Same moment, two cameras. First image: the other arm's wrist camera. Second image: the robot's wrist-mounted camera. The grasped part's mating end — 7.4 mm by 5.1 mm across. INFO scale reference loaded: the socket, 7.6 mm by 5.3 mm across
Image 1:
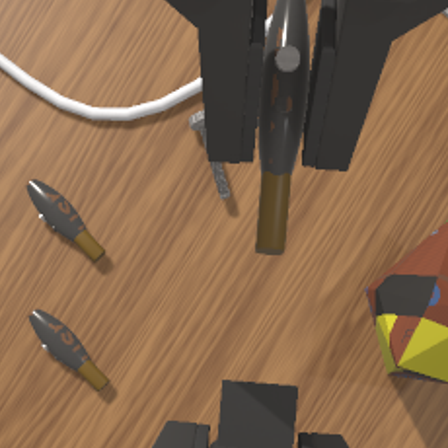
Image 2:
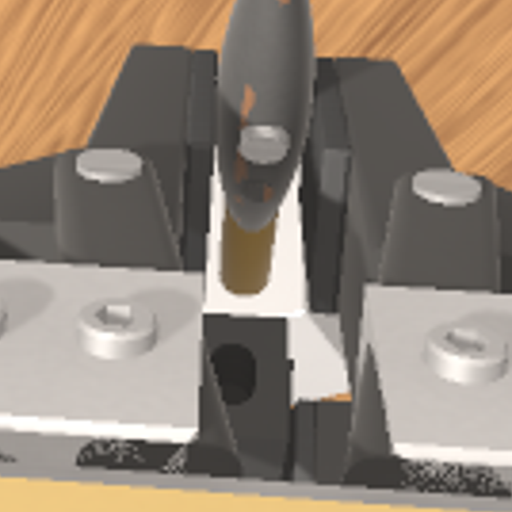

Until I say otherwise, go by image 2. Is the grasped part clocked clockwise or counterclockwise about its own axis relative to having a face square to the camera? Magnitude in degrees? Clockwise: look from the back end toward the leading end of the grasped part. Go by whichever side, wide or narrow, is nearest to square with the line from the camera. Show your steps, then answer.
Across its leading end, its midline runs from [219, 264] to [269, 267]
Square to the camera, that would run from [219, 262] to [269, 269]
So it's rolled about 4° counterclockwise
So: counterclockwise, 4 degrees
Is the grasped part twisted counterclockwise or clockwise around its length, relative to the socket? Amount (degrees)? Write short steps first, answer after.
Across its leading end, its midline runs from [219, 264] to [269, 267]
Matched to the socket, that would run from [219, 264] to [269, 267]
So it's rolled about 0°
So: 0 degrees
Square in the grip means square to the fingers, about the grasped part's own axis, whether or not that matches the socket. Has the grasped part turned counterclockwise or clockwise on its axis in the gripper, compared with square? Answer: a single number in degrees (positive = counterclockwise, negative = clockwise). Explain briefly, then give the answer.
Across its leading end, its midline runs from [219, 264] to [269, 267]
Square in the fingers, that would run from [219, 264] to [269, 267]
So it's rolled about 0°
So: 0
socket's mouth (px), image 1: [258, 382]
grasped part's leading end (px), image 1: [269, 251]
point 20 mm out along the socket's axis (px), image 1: [268, 267]
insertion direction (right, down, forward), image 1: [-0.08, 1.00, 0.05]
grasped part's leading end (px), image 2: [244, 266]
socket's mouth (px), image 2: [232, 373]
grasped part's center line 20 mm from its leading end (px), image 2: [257, 149]
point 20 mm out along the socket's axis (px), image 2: [242, 280]
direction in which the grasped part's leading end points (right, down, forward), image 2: [-0.01, 0.66, 0.75]
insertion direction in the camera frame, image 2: [-0.01, 0.66, 0.75]
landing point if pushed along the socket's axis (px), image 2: [232, 373]
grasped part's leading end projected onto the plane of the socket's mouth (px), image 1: [258, 382]
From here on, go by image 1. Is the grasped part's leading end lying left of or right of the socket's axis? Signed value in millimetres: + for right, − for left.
0.0
